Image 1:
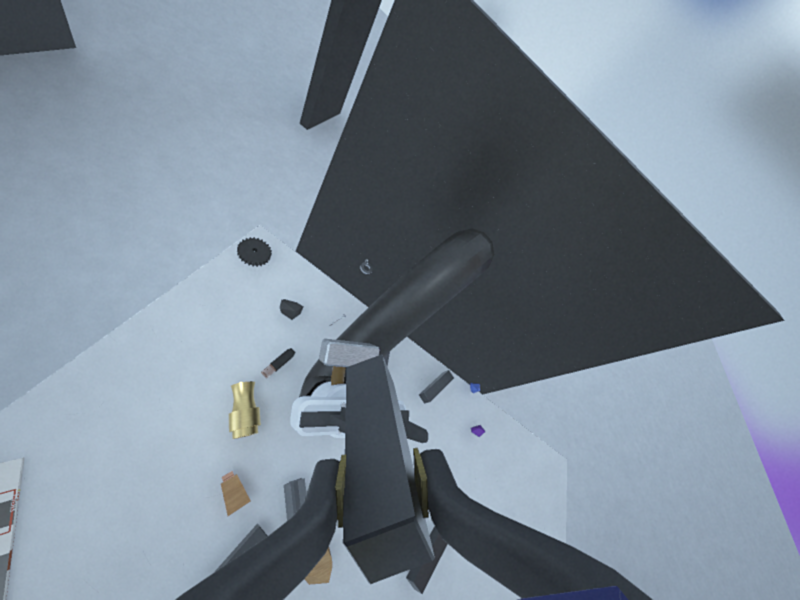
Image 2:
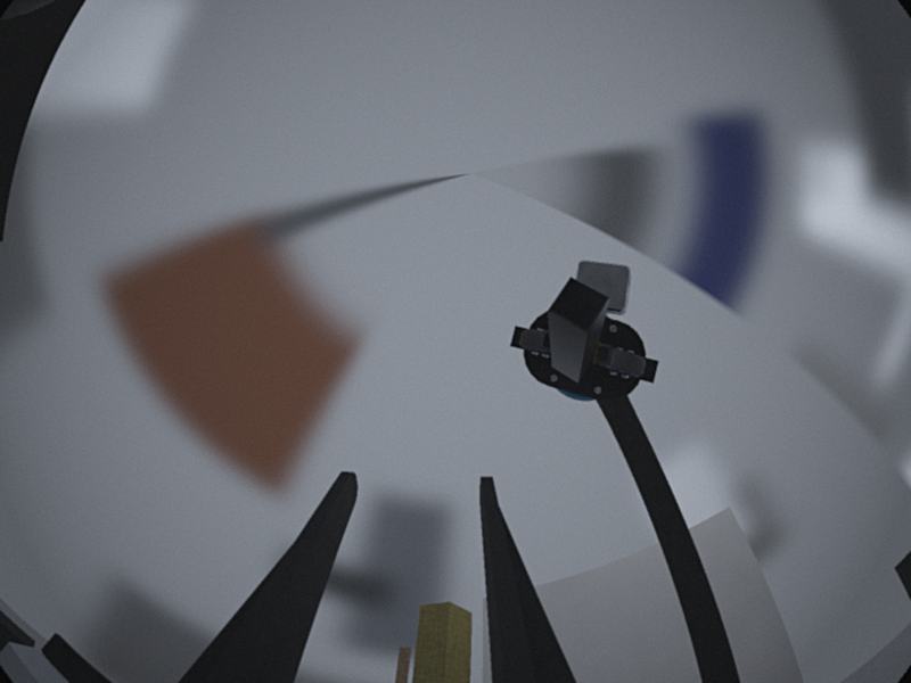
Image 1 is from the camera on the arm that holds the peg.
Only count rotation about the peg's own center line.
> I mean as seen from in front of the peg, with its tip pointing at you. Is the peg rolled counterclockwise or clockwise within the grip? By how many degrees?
16.7° clockwise
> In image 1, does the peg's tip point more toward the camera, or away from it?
away
